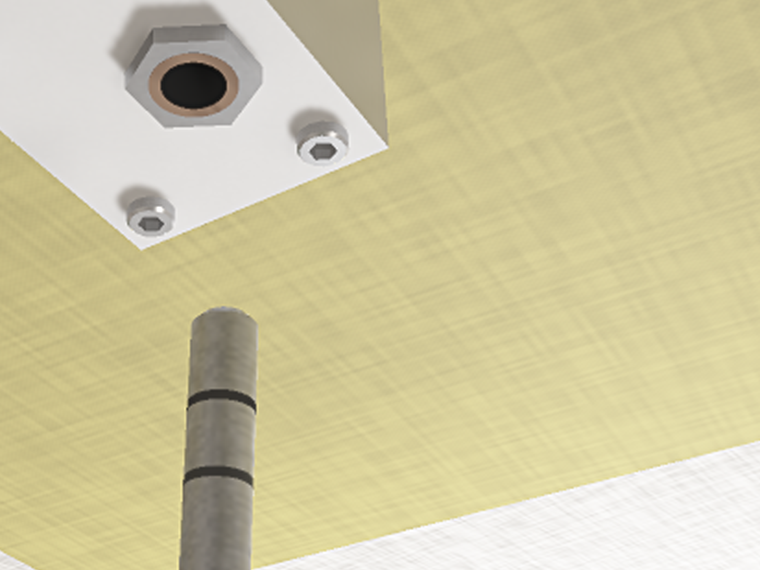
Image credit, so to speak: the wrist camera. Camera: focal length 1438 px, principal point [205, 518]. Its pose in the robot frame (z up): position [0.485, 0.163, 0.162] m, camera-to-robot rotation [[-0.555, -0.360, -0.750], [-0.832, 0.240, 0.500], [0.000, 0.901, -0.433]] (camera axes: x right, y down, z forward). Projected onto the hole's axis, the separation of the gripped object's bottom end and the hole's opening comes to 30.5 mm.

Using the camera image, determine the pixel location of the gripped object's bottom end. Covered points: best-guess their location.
[225, 318]
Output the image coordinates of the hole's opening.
[193, 85]
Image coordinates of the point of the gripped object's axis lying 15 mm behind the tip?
[219, 464]
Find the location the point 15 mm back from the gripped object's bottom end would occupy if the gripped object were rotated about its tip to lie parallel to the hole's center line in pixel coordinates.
[226, 458]
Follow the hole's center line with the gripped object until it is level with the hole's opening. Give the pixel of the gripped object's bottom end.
[223, 70]
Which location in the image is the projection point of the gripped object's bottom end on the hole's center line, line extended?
[192, 331]
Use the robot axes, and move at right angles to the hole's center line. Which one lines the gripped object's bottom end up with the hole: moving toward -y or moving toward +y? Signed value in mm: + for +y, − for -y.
3.9
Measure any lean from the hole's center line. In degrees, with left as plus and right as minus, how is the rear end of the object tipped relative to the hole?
+2°
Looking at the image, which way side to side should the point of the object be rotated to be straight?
Left
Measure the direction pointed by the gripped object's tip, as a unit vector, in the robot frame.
[0.04, -0.08, -1.00]
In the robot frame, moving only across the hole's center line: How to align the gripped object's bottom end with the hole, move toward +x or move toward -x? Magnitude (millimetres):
0.2 mm -x
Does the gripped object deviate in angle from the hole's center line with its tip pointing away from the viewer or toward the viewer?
Toward
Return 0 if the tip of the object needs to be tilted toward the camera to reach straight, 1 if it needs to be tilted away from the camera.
1
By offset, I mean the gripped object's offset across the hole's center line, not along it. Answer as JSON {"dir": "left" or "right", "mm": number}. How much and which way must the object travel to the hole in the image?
{"dir": "left", "mm": 3.1}
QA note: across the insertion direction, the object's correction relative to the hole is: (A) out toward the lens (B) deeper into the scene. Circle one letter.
B
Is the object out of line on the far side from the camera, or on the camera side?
On the camera side, 2.3 mm.
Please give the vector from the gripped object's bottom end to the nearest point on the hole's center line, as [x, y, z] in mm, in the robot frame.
[-0.2, 3.9, 0.0]
